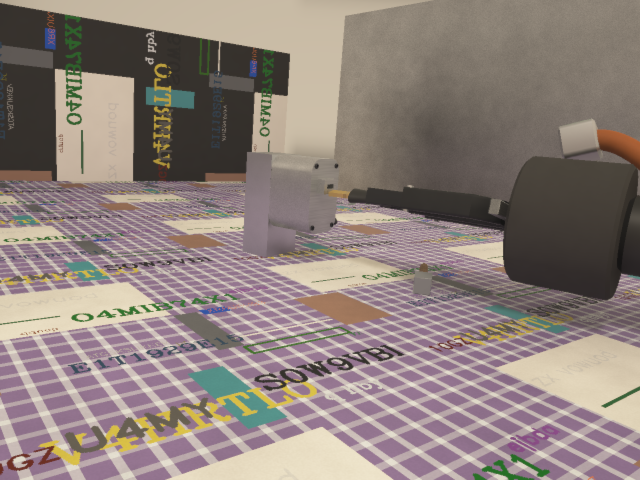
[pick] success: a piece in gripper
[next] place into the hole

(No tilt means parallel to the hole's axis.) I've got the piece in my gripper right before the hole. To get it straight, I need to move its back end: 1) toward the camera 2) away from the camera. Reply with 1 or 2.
1
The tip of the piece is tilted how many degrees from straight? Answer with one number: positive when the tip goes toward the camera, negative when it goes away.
+9°
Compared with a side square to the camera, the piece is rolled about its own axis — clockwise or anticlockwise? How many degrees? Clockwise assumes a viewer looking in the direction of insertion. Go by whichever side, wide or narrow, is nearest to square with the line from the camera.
Can't tell exactly from this view: probably between 3° anticlockwise and 43° anticlockwise. I'd look again from closer, or from another side.
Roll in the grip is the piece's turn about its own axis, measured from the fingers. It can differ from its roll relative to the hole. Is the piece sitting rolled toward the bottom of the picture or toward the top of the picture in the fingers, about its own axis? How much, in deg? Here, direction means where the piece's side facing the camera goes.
Hard to tell from this view: somewhere between 10° down and 50° down. A closer look or another angle would help.
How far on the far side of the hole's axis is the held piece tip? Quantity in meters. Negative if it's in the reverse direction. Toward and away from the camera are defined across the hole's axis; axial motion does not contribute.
0.0007
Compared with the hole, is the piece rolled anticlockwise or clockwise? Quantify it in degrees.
Unclear from this view: somewhere between 1° clockwise and 39° anticlockwise. A closer look or another angle would help.
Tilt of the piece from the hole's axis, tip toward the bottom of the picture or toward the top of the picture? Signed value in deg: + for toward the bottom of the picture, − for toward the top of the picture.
1
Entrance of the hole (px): (330,186)
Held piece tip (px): (330,192)
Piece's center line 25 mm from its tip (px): (359,196)
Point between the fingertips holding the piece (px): (375,197)
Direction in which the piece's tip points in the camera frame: [-0.90, -0.14, 0.42]
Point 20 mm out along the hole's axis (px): (351,189)
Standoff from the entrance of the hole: 0.0008 m
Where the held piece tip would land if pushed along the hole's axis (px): (330,192)
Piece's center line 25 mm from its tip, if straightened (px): (357,196)
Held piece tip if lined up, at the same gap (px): (331,186)
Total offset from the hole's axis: 0.0050 m
